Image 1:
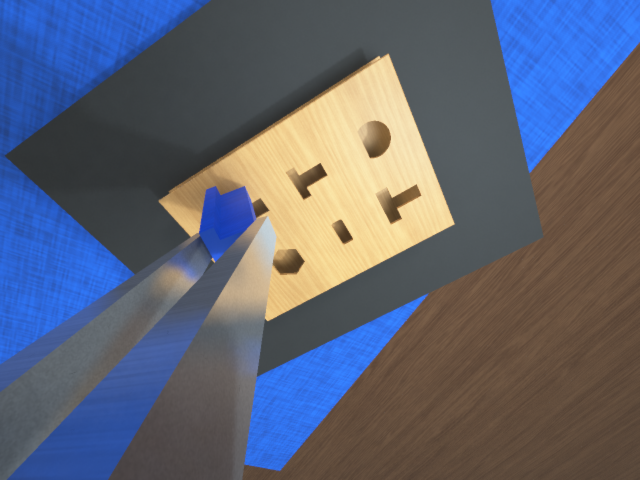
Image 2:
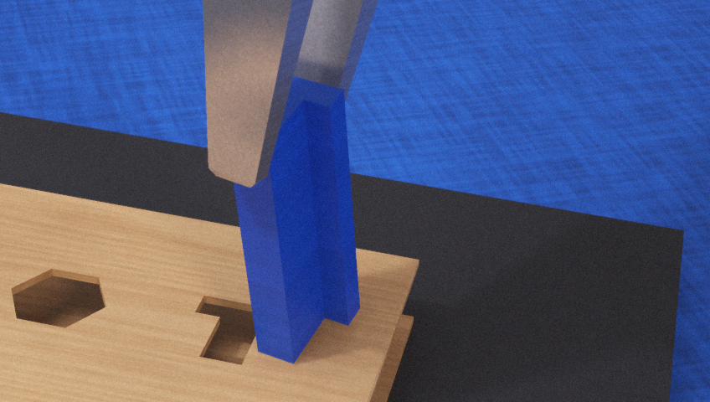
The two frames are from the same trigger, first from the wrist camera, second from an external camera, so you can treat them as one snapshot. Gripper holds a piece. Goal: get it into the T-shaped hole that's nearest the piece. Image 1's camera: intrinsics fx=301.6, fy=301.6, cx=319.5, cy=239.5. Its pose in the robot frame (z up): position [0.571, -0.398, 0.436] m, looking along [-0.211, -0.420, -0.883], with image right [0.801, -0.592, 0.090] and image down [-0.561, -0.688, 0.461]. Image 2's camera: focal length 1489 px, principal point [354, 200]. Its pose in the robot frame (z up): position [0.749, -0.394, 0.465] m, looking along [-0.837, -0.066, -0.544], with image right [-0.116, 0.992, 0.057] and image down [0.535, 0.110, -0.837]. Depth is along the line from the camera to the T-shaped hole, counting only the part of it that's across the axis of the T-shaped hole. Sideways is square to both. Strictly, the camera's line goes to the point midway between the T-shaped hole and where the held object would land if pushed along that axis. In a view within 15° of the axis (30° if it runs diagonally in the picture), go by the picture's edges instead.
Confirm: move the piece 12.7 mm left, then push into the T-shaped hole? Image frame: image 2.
No. Swing the piece's rear end 7° right and 9° away from the camera, pivoting on its tip. Twist it 13° counterclockwise, as seen from its rear end. Then make that move, and slide it straight in.
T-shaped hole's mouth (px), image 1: [250, 213]
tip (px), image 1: [231, 199]
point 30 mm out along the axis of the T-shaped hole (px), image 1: [243, 237]
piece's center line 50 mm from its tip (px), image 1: [234, 237]
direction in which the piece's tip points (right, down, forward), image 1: [-0.28, -0.42, 0.86]
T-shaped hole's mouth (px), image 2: [234, 331]
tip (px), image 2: [298, 325]
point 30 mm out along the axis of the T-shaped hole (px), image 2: [236, 207]
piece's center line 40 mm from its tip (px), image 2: [280, 177]
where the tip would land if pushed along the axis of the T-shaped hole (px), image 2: [297, 333]
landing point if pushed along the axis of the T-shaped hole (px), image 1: [231, 197]
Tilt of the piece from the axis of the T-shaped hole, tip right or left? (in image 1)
left
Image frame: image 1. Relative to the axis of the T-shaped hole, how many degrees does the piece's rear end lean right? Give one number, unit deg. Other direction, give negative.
9
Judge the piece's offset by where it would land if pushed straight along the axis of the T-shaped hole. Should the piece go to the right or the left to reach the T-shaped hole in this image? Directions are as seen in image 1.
The right
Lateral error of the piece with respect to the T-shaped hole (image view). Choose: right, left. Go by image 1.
Left
